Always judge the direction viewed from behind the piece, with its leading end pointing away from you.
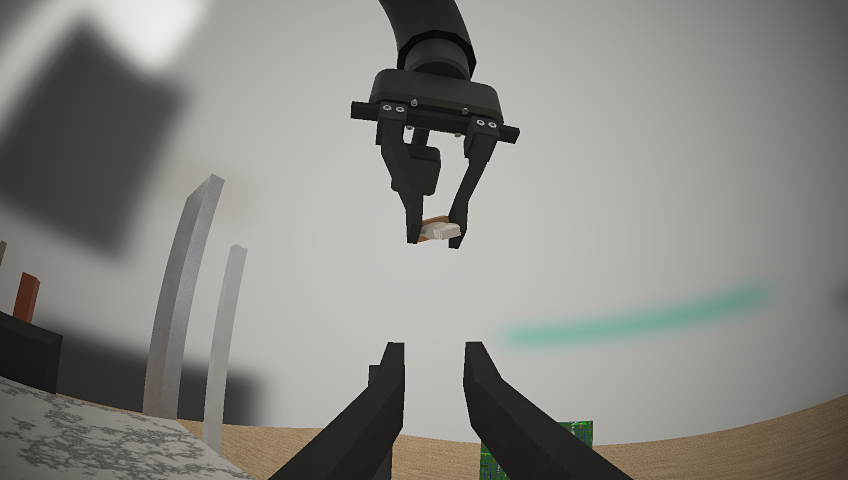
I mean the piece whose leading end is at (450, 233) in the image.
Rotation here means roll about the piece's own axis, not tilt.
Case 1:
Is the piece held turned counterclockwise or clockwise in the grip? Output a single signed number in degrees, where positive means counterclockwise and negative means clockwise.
-22

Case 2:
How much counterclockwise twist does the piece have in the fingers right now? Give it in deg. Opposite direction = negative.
-22

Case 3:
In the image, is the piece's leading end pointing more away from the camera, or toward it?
toward
